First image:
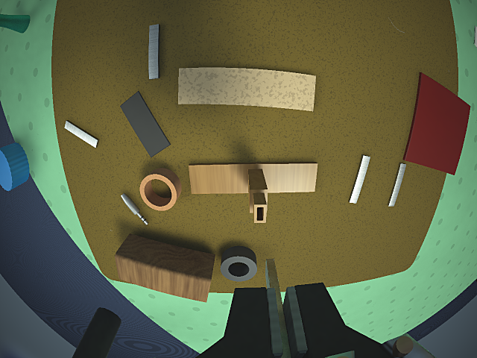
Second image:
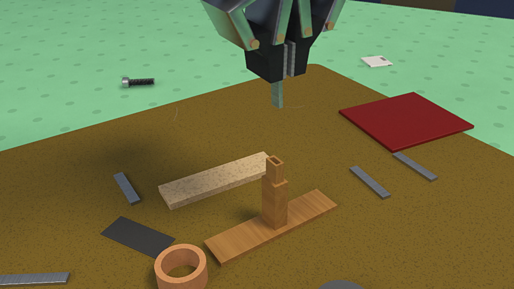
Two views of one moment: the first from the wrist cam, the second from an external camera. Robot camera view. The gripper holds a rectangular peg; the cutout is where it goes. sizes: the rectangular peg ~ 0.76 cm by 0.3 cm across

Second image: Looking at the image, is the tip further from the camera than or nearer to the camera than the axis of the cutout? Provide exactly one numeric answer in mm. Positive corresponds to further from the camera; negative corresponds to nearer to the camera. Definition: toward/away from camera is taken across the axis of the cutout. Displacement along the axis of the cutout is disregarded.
0.1

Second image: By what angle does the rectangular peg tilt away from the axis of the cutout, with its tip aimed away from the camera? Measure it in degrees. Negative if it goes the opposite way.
-3

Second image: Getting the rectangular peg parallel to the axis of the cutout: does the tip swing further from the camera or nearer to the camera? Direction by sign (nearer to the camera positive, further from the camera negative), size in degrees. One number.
-3
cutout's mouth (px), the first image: [260, 214]
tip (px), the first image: [269, 266]
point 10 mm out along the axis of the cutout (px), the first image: [261, 224]
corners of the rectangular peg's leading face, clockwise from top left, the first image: [266, 258], [274, 258], [272, 273], [265, 274]
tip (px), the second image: [277, 105]
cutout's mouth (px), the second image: [274, 160]
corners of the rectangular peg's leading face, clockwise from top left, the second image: [271, 104], [275, 103], [283, 107], [279, 108]
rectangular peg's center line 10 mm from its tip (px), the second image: [276, 89]
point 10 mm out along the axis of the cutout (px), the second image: [275, 147]
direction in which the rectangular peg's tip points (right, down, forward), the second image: [0.06, 0.87, 0.48]
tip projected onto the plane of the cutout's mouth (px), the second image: [276, 160]
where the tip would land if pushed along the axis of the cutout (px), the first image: [262, 214]

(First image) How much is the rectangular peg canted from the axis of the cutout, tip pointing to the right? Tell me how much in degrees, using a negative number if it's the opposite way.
-1
